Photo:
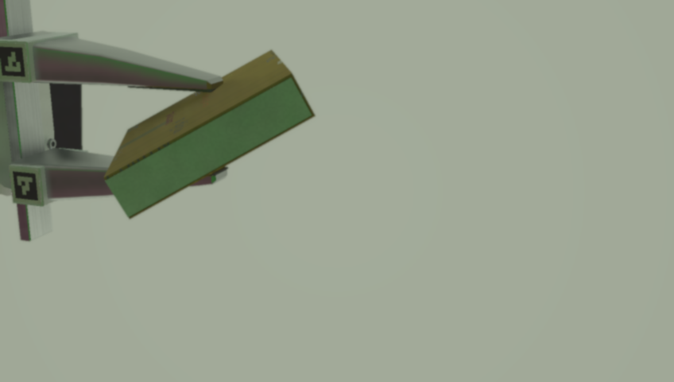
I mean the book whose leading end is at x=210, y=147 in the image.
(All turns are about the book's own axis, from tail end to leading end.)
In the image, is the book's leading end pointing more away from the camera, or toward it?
Toward
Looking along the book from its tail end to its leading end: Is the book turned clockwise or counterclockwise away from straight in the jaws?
Clockwise
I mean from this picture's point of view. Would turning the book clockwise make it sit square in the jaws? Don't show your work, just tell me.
Yes
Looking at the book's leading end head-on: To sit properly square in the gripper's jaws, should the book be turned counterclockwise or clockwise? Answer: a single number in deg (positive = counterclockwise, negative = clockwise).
-27
